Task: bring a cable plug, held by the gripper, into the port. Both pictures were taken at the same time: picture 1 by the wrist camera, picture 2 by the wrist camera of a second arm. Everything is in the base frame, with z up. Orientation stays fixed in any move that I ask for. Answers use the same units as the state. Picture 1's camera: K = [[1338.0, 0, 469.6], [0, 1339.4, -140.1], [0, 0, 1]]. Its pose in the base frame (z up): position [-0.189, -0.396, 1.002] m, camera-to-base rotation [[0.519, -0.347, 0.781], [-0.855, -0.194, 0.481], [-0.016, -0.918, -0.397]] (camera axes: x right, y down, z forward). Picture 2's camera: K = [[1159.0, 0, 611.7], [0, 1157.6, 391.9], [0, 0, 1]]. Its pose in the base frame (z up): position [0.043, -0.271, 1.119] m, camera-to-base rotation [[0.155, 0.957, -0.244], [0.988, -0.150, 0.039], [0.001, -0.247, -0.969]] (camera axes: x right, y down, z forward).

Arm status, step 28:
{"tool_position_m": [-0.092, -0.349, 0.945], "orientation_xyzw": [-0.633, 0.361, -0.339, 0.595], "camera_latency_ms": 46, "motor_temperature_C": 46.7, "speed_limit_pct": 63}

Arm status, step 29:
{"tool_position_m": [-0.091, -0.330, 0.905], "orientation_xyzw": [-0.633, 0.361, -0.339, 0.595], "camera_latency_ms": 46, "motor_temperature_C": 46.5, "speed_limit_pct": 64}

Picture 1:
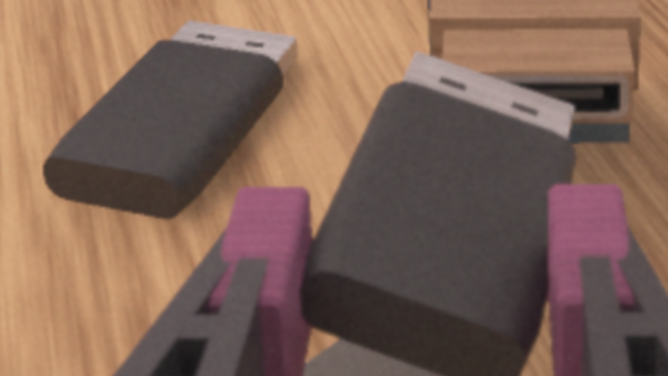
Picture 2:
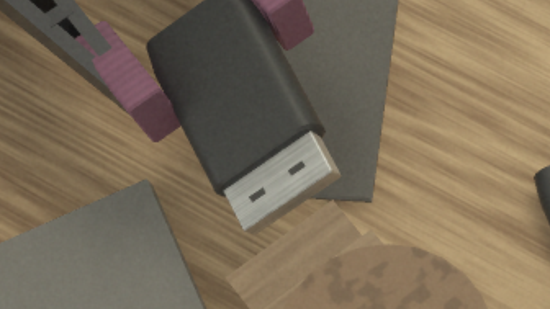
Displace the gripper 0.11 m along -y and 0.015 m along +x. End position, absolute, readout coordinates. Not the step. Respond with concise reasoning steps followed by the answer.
Now at [-0.091, -0.330, 0.905]
Move by [0.015, -0.110, 0.000]
x: -0.091 + 0.015 = -0.076
y: -0.330 - 0.110 = -0.440
z: 0.905 + 0.000 = 0.905
So: [-0.076, -0.440, 0.905]
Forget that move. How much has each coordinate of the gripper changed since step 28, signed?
[0.001, 0.019, -0.040]
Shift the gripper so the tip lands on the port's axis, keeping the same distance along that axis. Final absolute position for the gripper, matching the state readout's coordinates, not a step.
[-0.088, -0.335, 0.901]
